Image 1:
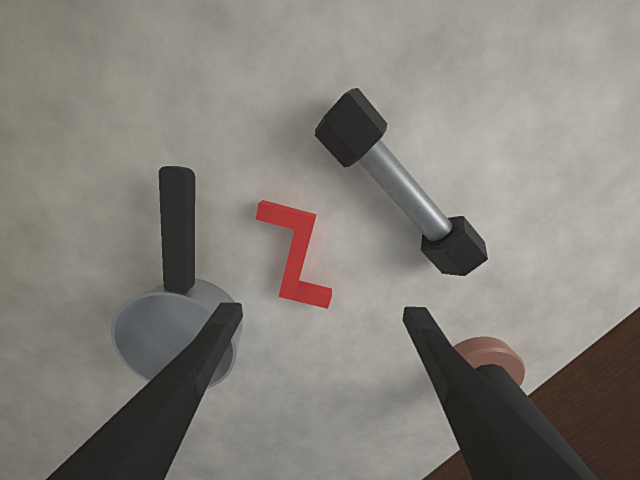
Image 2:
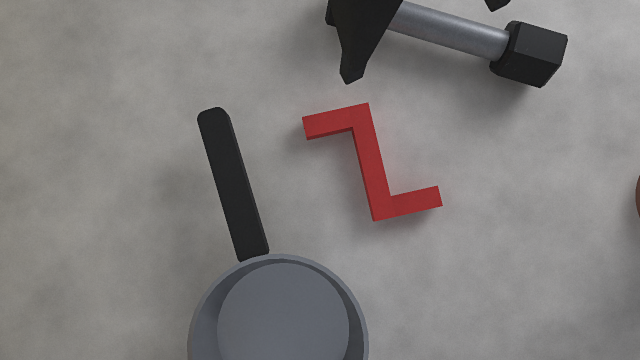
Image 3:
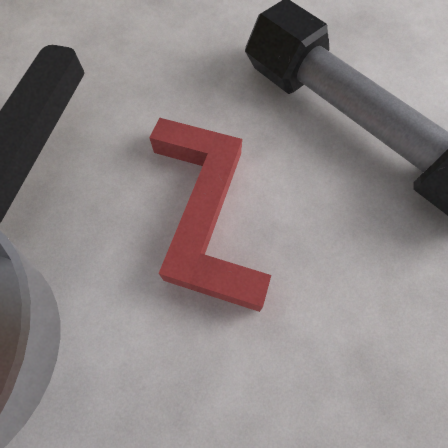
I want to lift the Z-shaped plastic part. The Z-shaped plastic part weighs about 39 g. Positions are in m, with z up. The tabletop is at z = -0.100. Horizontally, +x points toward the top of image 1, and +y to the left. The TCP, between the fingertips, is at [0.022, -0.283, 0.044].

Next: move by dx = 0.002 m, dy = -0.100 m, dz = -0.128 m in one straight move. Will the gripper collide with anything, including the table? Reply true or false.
true

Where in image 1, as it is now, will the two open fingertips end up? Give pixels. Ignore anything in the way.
[393, 226] and [468, 227]
